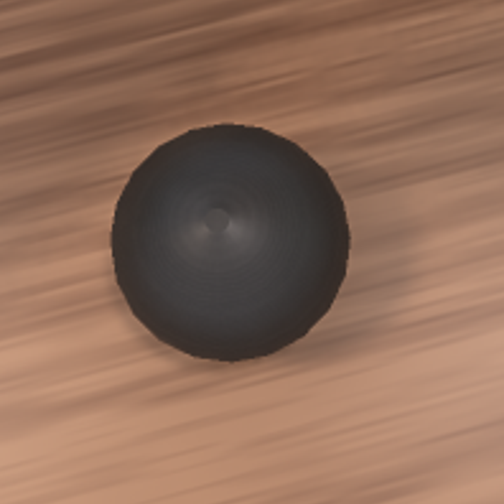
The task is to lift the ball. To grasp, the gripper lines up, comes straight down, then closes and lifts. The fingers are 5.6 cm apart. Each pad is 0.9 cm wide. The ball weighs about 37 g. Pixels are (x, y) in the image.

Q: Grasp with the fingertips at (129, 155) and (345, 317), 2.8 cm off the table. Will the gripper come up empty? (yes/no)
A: no
